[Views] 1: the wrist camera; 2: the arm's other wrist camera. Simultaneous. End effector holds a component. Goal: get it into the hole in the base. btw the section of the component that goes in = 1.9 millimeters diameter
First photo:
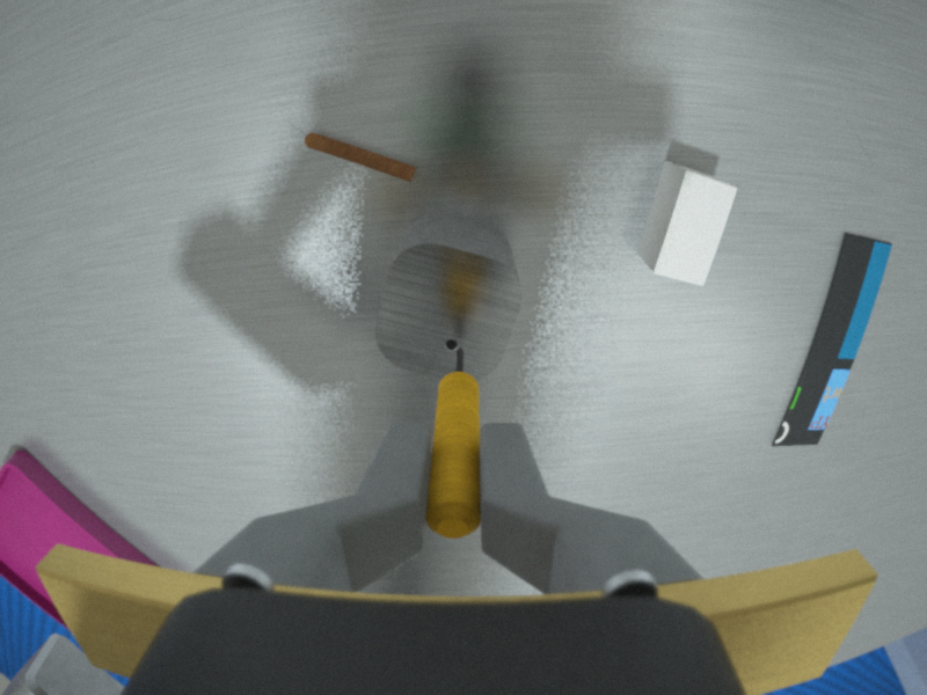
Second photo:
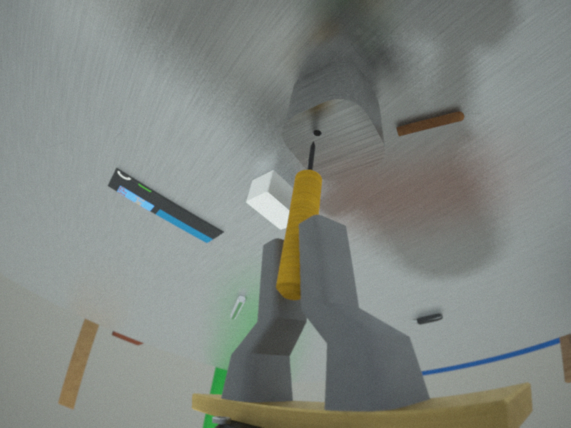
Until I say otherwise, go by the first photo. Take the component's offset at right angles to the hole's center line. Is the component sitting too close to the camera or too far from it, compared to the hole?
Too close
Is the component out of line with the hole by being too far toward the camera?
Yes
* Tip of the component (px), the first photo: (460, 347)
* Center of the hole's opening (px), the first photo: (451, 345)
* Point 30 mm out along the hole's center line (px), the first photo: (446, 414)
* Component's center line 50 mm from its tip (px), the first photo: (454, 488)
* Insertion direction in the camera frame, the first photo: [0.02, -0.48, 0.88]
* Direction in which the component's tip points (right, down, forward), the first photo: [0.02, -0.48, 0.88]
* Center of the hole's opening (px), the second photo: (317, 133)
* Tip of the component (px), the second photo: (313, 141)
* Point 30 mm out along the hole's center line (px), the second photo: (309, 195)
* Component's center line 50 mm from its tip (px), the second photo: (296, 264)
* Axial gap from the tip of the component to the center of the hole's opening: 2.2 mm
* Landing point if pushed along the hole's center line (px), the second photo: (314, 137)
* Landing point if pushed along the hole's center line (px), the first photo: (460, 343)
